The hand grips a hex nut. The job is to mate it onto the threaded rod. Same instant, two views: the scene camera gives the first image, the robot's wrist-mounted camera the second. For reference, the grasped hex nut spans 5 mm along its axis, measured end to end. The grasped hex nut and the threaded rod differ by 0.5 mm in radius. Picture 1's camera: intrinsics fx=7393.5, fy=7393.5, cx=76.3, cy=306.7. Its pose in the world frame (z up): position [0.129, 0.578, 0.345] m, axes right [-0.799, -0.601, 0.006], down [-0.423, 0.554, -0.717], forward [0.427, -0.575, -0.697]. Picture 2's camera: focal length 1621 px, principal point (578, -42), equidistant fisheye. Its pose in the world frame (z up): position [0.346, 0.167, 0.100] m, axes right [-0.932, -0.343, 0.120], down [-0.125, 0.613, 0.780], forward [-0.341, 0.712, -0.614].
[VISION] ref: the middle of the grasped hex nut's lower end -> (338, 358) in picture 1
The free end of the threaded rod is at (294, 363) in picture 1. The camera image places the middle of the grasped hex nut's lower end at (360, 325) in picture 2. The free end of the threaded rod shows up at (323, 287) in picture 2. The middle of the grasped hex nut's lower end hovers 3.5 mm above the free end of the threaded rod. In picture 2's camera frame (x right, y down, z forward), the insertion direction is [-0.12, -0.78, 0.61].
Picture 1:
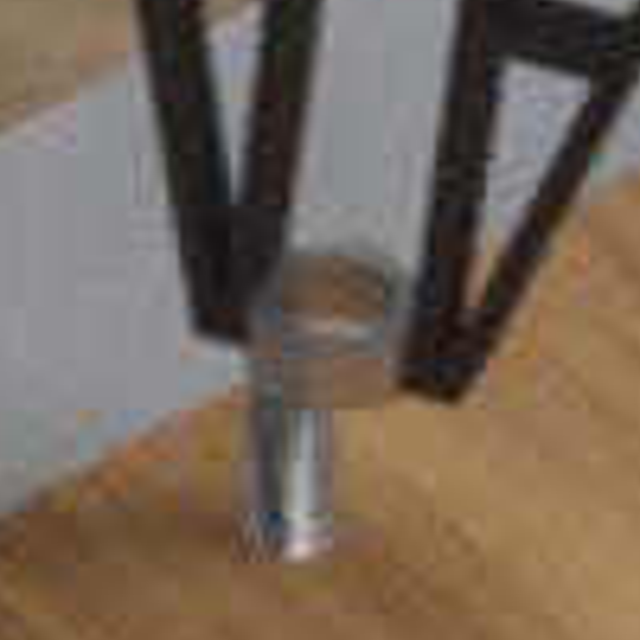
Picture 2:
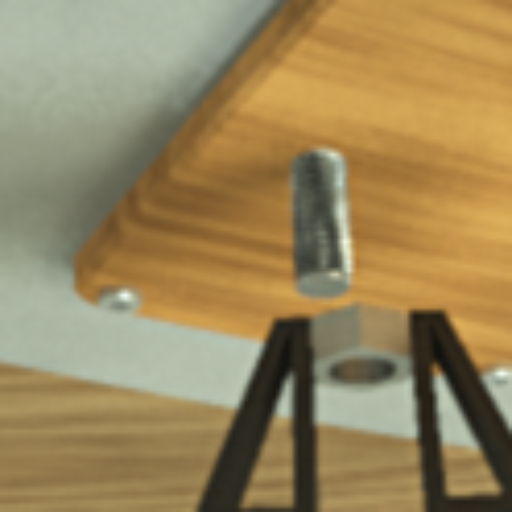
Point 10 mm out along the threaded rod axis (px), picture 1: (298, 245)
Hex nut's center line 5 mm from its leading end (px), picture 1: (341, 299)
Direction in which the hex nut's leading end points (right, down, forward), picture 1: [-0.01, 0.72, 0.69]
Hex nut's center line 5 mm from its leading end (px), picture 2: (362, 370)
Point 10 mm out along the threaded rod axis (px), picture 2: (327, 378)
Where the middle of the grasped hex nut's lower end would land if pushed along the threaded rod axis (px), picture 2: (358, 294)
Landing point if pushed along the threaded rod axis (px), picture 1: (336, 398)
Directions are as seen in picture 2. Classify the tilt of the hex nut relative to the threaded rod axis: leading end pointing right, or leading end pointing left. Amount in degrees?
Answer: 0°
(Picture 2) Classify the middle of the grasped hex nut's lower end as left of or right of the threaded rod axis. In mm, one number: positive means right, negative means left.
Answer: 4
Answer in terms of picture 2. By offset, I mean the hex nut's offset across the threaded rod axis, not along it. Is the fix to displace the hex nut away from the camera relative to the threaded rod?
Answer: No
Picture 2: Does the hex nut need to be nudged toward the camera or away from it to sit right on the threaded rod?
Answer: Toward it
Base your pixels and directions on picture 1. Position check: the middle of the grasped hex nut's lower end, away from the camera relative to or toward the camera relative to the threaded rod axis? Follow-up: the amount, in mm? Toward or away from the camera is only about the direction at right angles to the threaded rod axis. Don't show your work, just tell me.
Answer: Toward, 3 mm
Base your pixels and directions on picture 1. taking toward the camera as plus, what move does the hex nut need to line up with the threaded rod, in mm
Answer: -3 mm
